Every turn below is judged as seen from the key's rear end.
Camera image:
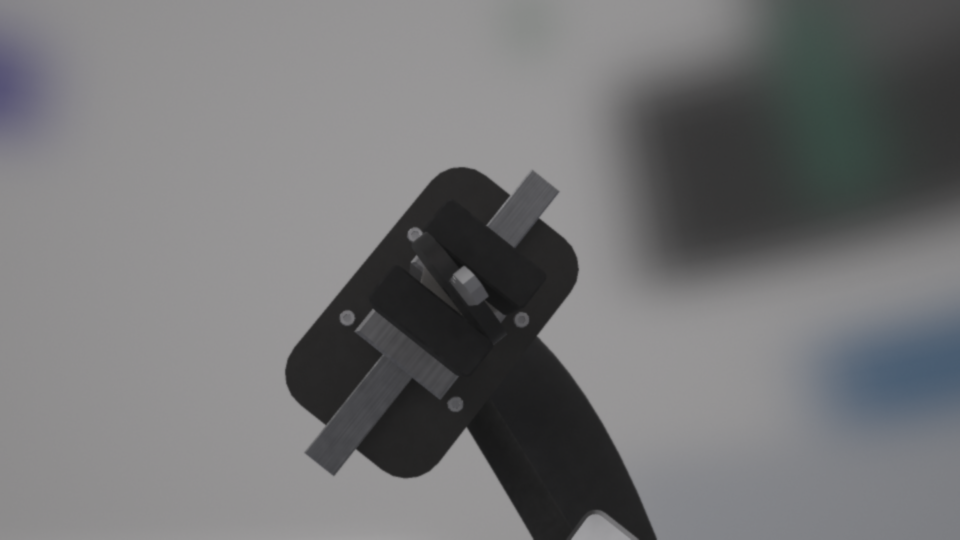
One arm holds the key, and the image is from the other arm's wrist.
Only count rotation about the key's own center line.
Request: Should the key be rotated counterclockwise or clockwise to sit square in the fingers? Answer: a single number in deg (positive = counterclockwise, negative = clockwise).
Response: -13
